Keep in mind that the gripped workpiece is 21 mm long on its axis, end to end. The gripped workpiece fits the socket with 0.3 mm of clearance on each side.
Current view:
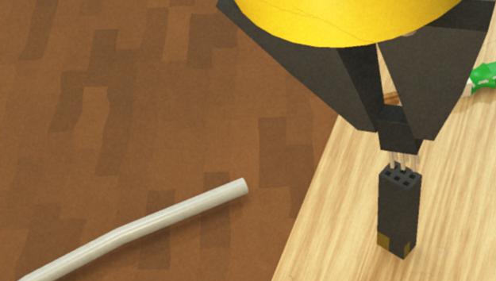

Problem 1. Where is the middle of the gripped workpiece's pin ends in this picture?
(405, 165)
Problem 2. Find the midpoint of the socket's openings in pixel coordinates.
(400, 174)
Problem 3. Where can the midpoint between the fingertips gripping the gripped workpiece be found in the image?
(399, 123)
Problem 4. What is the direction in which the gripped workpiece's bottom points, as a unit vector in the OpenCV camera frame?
[0.17, 0.75, 0.63]
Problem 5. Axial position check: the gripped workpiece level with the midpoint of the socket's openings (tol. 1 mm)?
no
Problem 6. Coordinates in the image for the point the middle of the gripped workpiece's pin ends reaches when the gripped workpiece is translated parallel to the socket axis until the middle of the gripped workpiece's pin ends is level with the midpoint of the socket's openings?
(404, 184)
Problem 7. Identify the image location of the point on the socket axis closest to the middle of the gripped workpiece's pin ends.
(401, 155)
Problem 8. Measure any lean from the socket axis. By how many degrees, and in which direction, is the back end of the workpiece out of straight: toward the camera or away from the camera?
7°, away from the camera
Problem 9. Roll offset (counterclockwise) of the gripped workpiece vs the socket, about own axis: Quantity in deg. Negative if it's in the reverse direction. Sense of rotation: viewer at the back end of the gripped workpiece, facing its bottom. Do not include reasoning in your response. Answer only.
16
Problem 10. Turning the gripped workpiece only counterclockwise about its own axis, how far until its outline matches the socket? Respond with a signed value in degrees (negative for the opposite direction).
-16
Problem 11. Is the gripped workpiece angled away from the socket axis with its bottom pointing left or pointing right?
right
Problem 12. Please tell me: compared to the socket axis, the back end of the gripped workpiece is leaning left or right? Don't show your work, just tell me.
left
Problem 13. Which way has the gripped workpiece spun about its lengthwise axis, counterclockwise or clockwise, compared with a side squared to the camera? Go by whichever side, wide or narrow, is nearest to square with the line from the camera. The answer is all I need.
clockwise
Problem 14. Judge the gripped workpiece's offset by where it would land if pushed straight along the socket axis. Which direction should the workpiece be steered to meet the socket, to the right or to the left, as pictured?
It should be steered to the left.
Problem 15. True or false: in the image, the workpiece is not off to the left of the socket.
True
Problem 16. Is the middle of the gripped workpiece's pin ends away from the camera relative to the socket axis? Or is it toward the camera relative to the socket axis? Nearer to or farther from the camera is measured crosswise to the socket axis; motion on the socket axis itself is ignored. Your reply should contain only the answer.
toward
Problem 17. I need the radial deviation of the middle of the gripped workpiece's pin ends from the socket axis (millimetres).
3.9 mm
